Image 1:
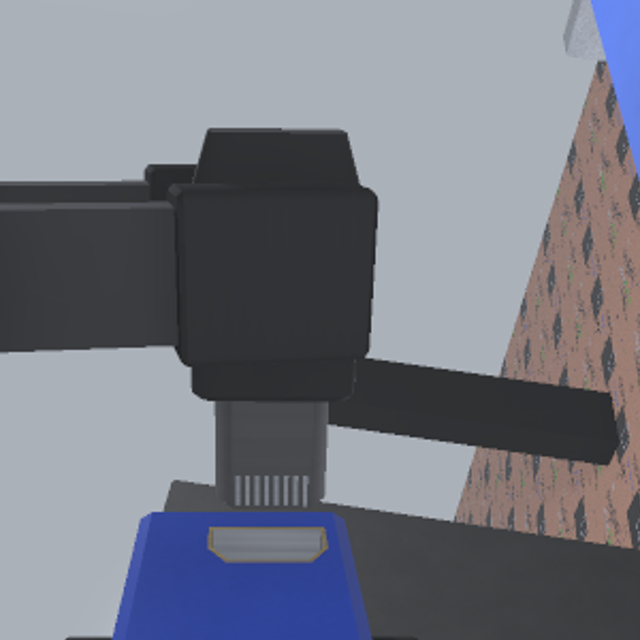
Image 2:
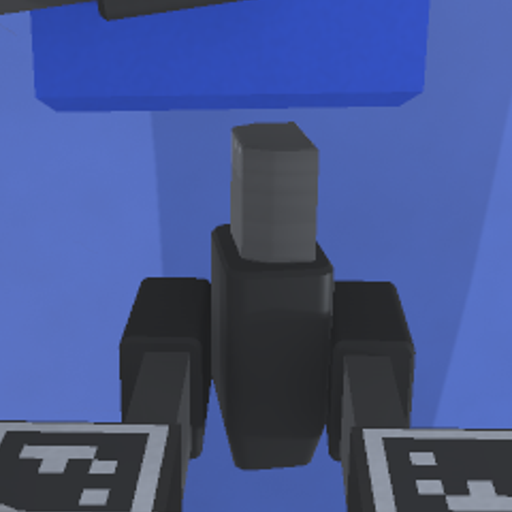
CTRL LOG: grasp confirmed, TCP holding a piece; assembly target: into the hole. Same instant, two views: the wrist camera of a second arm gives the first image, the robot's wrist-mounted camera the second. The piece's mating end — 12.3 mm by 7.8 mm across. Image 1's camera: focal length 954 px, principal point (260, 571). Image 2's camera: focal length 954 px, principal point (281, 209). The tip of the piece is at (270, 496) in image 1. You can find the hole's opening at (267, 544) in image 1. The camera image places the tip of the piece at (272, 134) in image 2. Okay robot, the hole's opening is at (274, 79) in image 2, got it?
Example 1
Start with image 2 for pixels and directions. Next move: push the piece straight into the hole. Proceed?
Yes. It's lined up and straight, so slide it straight in.
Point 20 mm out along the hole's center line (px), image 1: (270, 375)
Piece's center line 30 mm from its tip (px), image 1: (274, 216)
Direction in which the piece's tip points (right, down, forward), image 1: [-0.01, 0.89, 0.46]
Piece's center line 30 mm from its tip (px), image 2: (267, 381)
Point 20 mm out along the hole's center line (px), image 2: (271, 254)
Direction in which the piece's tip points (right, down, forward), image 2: [0.02, -0.95, -0.31]
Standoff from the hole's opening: 6.1 mm
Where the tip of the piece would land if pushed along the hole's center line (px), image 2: (273, 79)
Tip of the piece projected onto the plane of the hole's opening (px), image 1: (269, 544)
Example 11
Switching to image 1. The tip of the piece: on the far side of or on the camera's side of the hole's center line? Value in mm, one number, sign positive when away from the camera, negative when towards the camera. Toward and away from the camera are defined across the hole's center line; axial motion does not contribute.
-0.1
